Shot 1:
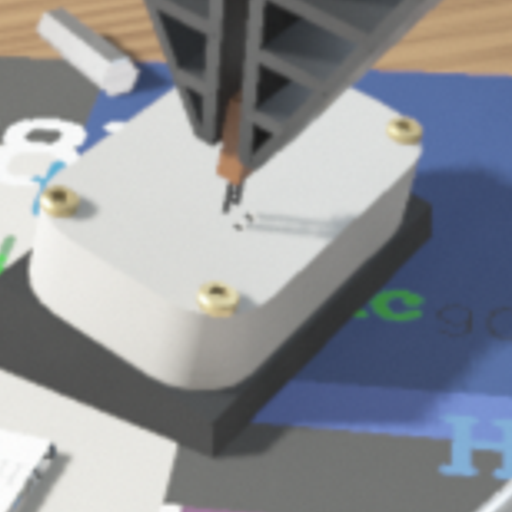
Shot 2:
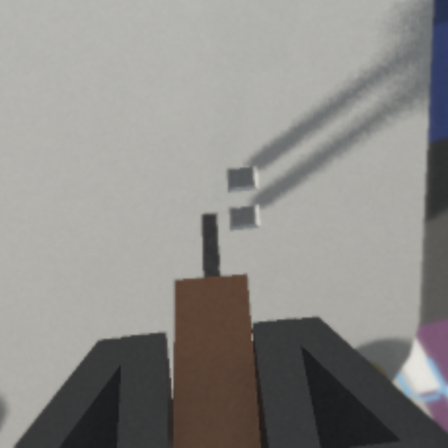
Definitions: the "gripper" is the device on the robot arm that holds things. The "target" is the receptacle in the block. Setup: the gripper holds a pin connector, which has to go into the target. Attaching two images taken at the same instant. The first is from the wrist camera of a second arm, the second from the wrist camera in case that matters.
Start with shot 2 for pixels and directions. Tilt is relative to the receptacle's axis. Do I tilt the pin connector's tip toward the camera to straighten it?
Yes.
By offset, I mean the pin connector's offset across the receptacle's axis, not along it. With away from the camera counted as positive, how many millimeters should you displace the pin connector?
-1.3 mm
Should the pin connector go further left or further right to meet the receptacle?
right
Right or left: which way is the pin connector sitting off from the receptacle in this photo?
left
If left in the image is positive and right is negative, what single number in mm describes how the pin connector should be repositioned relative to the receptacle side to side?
-2.5 mm
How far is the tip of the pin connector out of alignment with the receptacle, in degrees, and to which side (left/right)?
2 degrees, right
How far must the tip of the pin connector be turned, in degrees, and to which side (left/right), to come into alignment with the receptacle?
2 degrees, left
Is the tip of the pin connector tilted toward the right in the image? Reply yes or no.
yes
